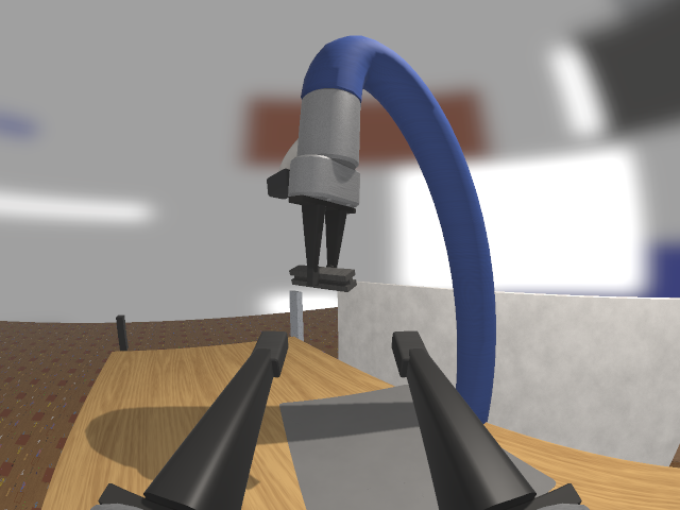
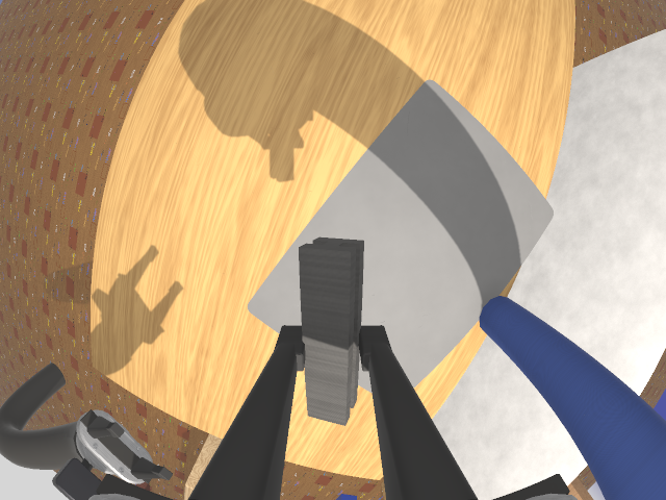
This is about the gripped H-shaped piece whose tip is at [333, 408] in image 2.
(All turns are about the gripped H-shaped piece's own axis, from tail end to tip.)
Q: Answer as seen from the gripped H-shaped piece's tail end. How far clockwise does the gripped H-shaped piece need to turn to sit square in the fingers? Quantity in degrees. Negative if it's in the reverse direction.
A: -20
